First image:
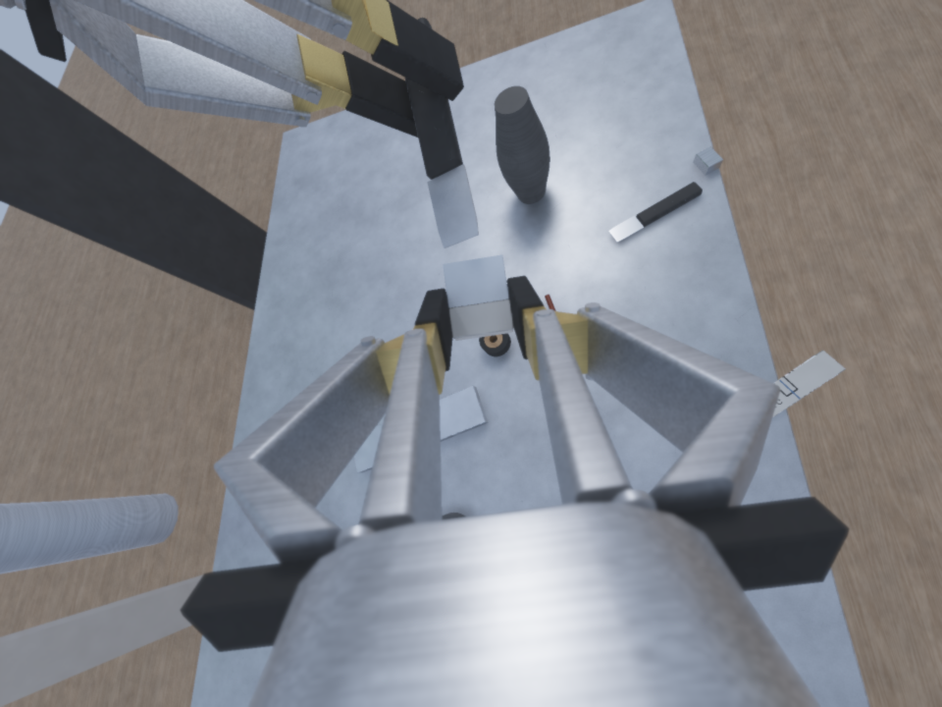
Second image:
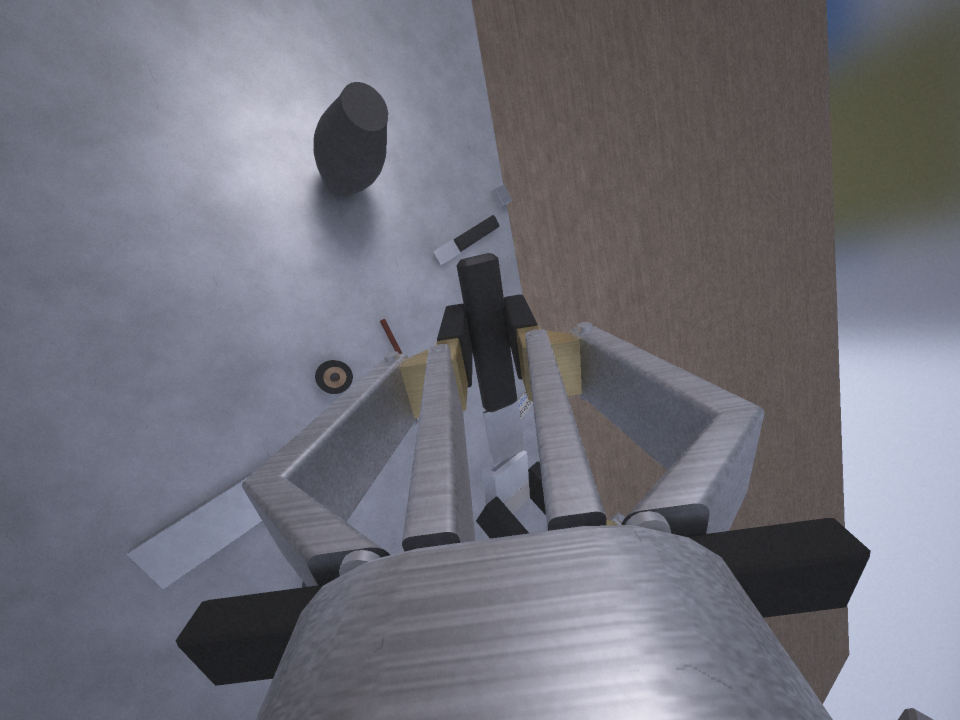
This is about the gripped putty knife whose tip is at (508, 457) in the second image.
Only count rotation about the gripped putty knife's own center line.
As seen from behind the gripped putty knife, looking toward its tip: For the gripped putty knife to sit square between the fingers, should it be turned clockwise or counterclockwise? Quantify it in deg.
25° clockwise

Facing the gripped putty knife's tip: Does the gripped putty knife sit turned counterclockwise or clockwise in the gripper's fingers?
Clockwise

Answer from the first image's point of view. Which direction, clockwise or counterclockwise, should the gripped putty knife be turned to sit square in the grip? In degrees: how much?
25° counterclockwise

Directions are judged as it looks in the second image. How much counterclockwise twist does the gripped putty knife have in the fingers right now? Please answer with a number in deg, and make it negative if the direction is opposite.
25
